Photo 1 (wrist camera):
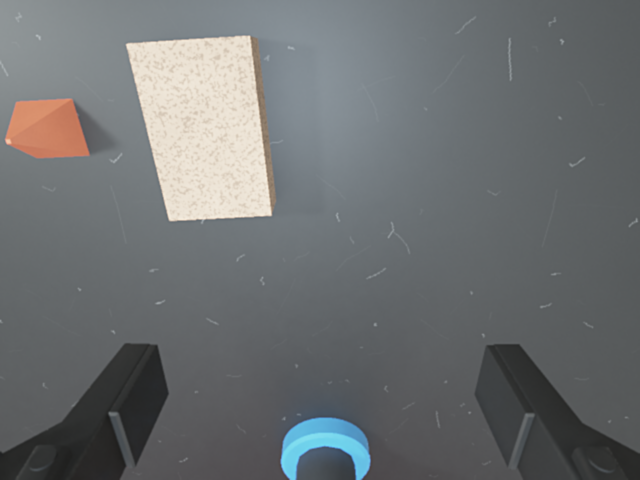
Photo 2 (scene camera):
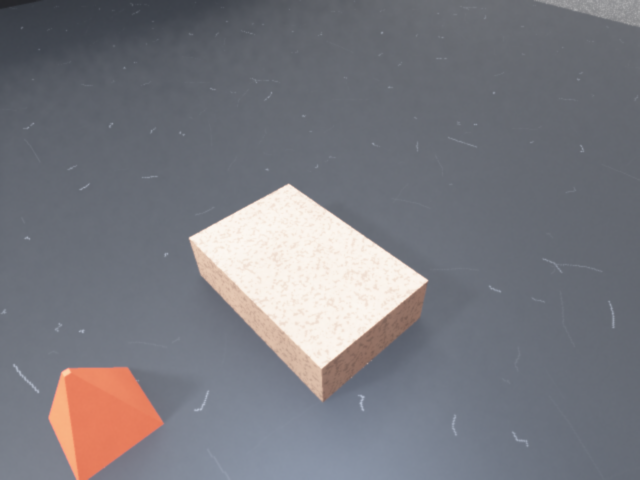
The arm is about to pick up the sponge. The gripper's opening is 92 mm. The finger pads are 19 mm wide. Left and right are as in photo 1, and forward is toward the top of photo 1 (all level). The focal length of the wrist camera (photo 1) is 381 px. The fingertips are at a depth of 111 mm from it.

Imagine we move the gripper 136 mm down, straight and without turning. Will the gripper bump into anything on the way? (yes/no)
no

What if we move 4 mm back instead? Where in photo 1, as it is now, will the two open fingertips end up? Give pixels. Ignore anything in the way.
[166, 379] and [476, 380]

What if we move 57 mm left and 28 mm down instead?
[35, 312] and [291, 312]

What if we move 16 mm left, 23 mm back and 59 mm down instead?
[185, 312] and [386, 312]

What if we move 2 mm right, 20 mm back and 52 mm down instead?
[221, 315] and [431, 315]

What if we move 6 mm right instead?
[186, 369] and [501, 369]

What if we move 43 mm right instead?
[312, 369] and [628, 370]

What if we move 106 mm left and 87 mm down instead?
[16, 240] and [200, 241]

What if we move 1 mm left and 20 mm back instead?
[172, 416] and [465, 417]
